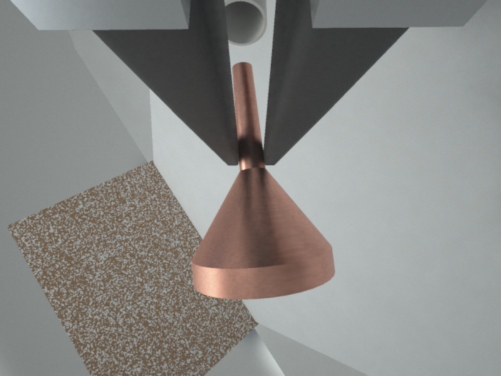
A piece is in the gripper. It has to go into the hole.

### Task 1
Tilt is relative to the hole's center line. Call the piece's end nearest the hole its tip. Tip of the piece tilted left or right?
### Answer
Left
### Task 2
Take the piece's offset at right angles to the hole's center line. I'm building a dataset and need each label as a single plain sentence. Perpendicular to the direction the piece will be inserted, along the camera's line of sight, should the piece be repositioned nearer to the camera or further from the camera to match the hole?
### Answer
It should be repositioned nearer to the camera.
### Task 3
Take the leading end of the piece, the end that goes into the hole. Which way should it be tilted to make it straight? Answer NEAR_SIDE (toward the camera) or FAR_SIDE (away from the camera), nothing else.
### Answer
FAR_SIDE
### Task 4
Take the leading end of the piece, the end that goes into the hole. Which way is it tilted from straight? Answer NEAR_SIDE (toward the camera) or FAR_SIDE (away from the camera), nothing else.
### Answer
NEAR_SIDE
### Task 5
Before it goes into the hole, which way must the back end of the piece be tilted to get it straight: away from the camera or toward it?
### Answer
The back end must be tilted 12° toward the camera.
